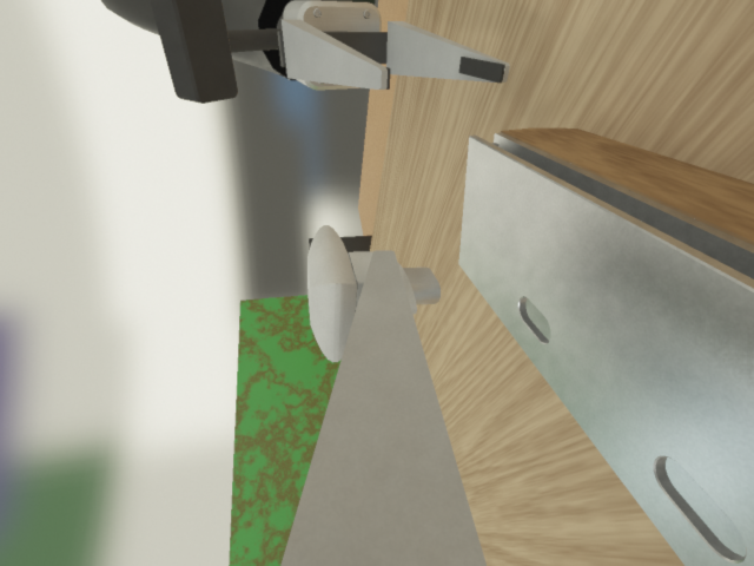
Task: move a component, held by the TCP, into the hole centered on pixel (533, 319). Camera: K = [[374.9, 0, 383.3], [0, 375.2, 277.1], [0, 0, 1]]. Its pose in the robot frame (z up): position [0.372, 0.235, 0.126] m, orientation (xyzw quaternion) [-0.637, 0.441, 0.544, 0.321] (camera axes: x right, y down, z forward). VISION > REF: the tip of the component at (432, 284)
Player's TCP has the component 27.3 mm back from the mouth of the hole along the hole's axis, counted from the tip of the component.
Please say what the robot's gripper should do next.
Tilt the component's tail end 6° toward the bottom of the picture and 5° away from the viewer, pivoting on its leading end. Shift the component 19.1 mm toward the bottom of the picture and 23.7 mm toward the viewer. Then guide it straight in.
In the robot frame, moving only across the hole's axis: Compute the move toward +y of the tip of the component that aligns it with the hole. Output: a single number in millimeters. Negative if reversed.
-30.2
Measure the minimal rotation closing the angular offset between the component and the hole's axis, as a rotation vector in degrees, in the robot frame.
[-1, -8, 0]
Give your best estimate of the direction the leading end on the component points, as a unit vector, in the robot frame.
[-0.05, 0.01, -1.00]
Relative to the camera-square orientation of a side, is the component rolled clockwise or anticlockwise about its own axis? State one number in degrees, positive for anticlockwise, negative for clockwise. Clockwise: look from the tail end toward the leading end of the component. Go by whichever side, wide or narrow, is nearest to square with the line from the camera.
-34
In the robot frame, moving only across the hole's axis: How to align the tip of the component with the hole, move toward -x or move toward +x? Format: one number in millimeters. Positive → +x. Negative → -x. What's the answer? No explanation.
-3.9
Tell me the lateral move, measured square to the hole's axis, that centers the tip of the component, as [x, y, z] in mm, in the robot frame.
[-3.9, -30.2, 0.0]
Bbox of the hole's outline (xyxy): [518, 297, 550, 343]
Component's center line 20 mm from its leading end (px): (385, 286)
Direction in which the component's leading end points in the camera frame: [0.97, -0.03, 0.23]
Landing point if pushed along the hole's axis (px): (494, 275)
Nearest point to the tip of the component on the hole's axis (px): (460, 332)
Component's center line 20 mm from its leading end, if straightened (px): (385, 292)
